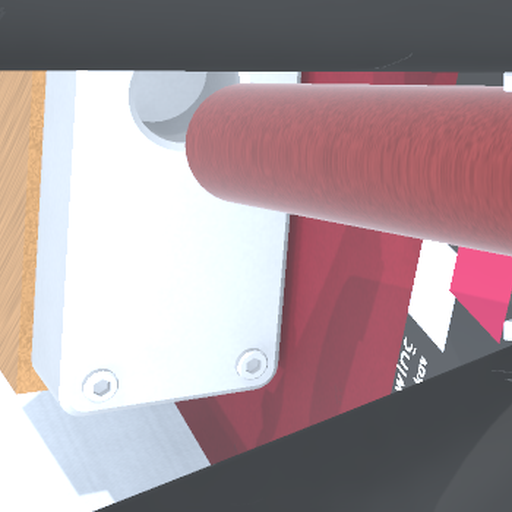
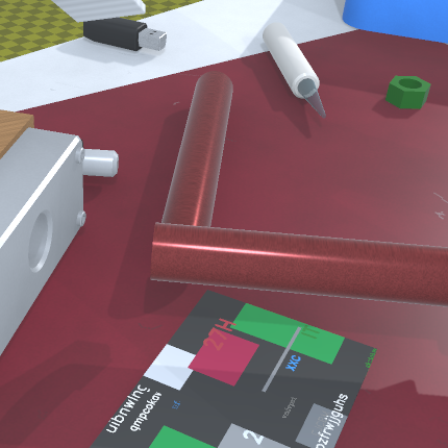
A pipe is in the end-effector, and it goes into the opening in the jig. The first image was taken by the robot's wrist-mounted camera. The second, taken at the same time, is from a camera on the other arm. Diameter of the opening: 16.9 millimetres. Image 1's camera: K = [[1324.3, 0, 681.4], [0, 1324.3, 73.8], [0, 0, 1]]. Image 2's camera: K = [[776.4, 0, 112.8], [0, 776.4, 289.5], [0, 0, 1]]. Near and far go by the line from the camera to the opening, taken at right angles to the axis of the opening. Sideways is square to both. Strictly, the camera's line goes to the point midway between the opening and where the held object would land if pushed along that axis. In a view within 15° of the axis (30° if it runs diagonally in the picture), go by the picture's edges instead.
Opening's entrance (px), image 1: (191,92)
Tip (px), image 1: (245,143)
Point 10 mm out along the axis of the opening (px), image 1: (214,105)
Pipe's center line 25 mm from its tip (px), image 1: (326,151)
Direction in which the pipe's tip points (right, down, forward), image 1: [-0.64, 0.00, 0.76]
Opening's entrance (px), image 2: (40,241)
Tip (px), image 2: (153,251)
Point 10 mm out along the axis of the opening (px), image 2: (72,247)
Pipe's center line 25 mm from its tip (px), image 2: (241,258)
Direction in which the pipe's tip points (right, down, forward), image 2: [-0.99, -0.09, 0.09]
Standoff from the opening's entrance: 34.6 mm
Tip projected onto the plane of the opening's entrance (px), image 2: (40,228)
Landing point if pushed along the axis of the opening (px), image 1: (161,92)
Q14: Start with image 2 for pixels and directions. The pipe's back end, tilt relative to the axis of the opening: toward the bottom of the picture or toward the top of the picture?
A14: Up
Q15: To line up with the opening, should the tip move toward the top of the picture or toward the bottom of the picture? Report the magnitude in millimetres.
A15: 3.6 mm down
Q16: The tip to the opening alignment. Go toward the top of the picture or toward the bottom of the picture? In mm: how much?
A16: 3.6 mm down
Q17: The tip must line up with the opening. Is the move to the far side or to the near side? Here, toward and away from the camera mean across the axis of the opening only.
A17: Far side
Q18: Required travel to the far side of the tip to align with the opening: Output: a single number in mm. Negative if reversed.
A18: 2.8
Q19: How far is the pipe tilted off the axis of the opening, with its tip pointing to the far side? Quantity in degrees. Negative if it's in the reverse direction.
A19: -9
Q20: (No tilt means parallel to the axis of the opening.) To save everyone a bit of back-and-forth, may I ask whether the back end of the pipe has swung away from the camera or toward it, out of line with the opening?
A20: Away
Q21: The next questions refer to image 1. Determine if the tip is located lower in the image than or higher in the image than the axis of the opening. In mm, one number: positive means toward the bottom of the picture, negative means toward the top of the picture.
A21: 2.3
